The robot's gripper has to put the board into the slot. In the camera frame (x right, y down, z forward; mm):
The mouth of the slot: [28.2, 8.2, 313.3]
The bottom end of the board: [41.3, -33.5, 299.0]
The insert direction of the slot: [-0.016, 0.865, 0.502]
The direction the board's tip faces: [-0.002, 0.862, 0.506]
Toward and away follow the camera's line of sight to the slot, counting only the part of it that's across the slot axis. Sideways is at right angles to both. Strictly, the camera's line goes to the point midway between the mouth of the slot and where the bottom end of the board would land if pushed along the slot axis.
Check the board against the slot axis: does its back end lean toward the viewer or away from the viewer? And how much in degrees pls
0°
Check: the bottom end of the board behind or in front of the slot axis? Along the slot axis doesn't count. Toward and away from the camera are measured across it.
behind
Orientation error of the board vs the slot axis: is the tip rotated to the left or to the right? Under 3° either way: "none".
none
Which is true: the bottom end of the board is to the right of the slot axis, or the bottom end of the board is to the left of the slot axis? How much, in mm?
right, 11 mm
